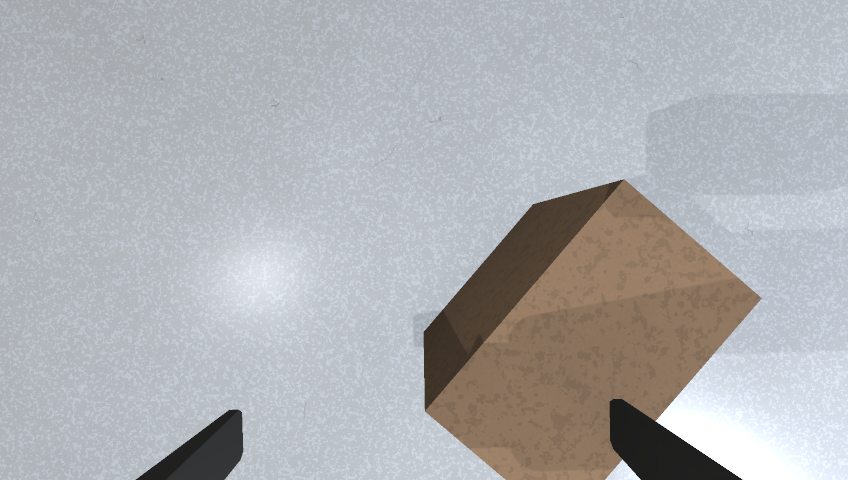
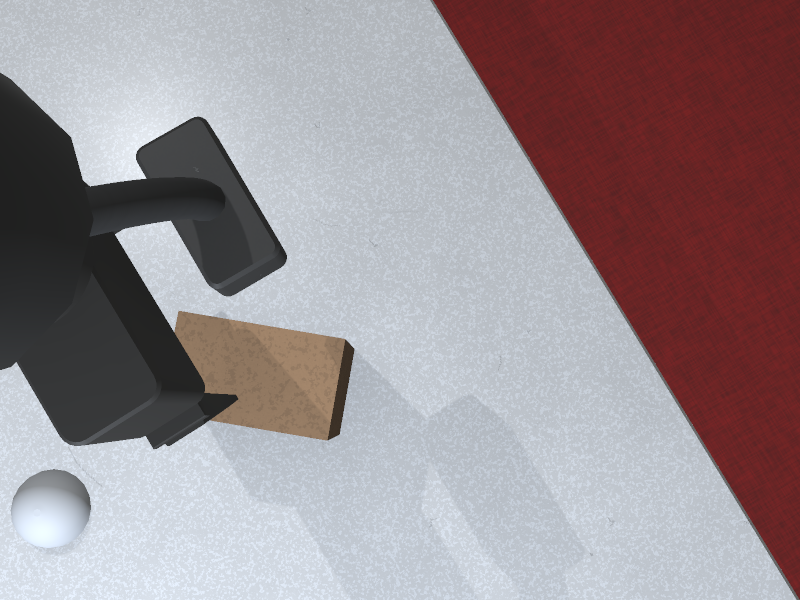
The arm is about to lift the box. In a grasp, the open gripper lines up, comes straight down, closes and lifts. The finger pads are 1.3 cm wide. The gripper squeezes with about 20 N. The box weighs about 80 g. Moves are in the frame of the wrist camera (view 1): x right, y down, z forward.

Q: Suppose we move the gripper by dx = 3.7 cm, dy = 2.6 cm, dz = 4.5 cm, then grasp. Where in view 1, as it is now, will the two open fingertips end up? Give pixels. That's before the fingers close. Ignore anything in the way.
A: [396, 439] and [649, 432]

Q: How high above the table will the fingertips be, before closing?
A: 3.8 cm

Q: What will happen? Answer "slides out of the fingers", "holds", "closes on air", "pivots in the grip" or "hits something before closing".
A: slides out of the fingers

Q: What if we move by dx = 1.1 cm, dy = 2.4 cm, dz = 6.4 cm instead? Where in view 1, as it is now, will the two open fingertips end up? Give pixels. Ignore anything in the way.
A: [340, 411] and [562, 405]

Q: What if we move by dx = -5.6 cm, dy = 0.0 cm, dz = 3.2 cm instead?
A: [126, 384] and [403, 376]

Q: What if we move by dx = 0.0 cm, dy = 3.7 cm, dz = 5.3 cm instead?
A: [305, 458] and [545, 451]

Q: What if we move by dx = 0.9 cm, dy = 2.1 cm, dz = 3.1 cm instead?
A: [312, 446] and [592, 438]

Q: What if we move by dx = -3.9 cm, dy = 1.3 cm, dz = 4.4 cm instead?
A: [196, 407] and [451, 400]
